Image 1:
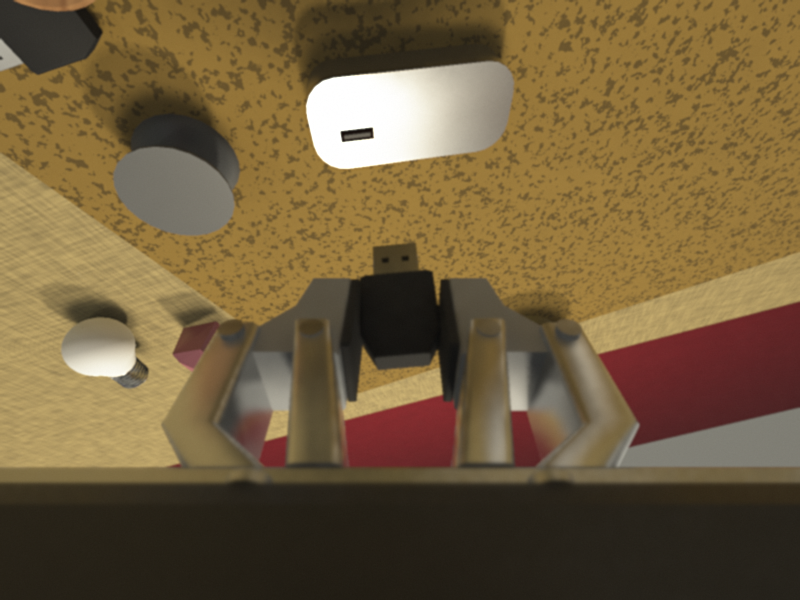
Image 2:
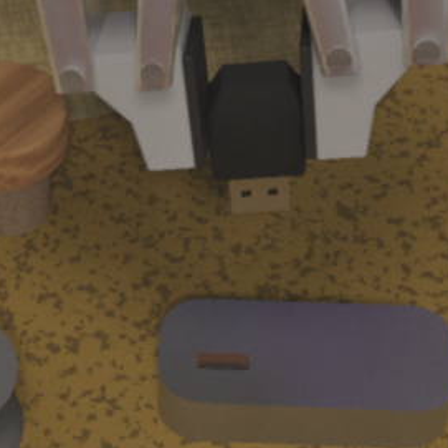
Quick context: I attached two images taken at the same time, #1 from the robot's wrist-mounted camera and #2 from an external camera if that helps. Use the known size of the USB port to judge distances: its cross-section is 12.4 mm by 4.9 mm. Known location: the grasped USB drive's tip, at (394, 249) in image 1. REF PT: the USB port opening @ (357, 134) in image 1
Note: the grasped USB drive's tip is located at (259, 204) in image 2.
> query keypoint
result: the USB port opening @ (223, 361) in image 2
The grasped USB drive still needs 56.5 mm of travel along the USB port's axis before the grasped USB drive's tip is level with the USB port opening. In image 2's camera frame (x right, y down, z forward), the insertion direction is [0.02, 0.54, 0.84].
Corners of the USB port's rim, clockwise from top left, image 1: (339, 130), (373, 126), (374, 139), (341, 143)
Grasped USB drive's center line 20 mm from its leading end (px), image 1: (399, 308)
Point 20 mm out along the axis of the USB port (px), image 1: (363, 166)
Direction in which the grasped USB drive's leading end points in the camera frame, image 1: [-0.06, -0.81, 0.59]
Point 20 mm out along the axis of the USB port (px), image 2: (227, 307)
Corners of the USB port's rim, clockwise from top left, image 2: (197, 352), (249, 354), (248, 370), (197, 368)
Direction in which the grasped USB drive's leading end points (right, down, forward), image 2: [0.12, 0.52, 0.84]
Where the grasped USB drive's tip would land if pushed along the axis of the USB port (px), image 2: (242, 372)
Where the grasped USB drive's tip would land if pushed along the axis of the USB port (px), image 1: (371, 141)

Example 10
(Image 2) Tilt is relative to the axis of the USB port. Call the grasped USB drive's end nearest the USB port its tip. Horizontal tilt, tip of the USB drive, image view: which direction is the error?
Right

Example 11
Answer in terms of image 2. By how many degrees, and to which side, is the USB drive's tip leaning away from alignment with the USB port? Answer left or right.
6 degrees, right

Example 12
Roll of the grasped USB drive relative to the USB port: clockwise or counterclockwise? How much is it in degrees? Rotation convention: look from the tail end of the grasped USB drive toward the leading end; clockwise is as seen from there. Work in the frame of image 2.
2° counterclockwise

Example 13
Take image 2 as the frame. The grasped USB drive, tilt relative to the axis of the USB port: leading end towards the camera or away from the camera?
Away

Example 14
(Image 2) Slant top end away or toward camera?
away

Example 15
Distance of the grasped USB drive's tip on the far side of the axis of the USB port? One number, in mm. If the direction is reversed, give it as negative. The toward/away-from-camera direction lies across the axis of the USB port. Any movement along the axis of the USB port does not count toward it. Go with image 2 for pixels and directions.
-3.0

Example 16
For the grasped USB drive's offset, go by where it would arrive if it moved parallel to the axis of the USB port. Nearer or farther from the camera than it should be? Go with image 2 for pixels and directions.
nearer

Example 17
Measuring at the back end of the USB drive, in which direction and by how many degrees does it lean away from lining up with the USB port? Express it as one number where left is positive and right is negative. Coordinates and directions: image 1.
+6°

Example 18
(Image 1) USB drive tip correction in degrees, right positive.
-6

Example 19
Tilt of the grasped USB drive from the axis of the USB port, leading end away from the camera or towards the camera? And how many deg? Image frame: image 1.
1° towards
